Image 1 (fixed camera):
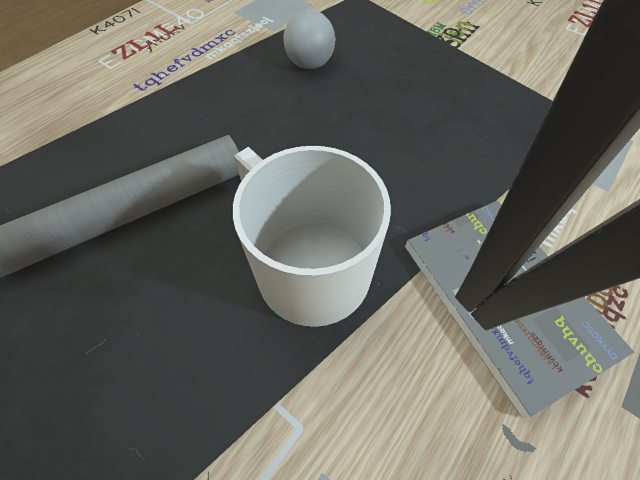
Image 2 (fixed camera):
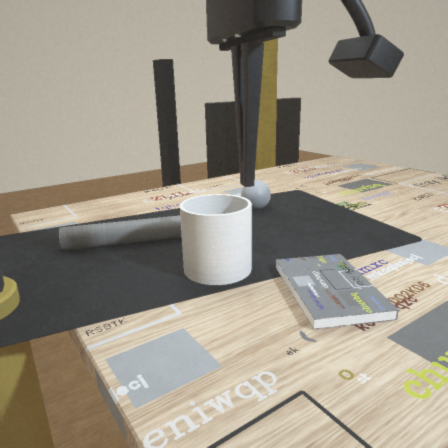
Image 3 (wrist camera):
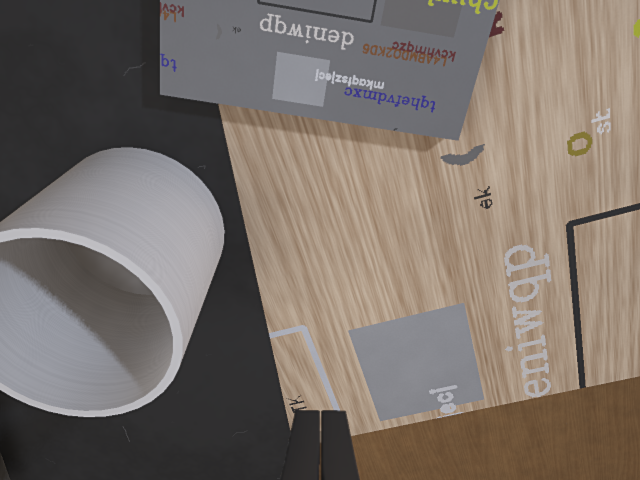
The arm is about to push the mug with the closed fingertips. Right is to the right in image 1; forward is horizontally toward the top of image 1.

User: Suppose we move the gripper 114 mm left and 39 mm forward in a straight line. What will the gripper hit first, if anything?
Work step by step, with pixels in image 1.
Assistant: Path of the gripper's tip: [479, 305] to [163, 210]
Height above the table: 133 mm to 133 mm
Nothing is in the way.
Answer: Nothing
